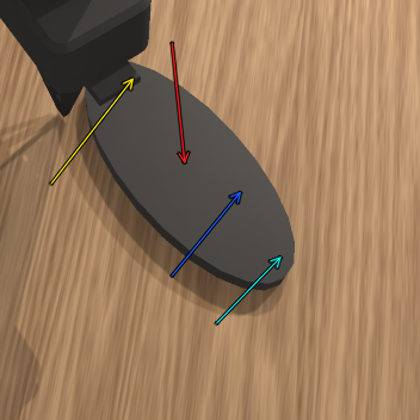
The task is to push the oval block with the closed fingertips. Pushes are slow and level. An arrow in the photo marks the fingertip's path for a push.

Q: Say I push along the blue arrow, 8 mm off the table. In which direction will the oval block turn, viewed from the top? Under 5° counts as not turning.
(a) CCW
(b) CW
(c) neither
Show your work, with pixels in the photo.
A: The push goes from (171, 275) to (240, 192).
In the photo, it goes mostly up.
The center of mass is at (185, 170).
The push's line passes right of the center of mass.
Pushing up, right of the center of mass, turns it counterclockwise.
Answer: a
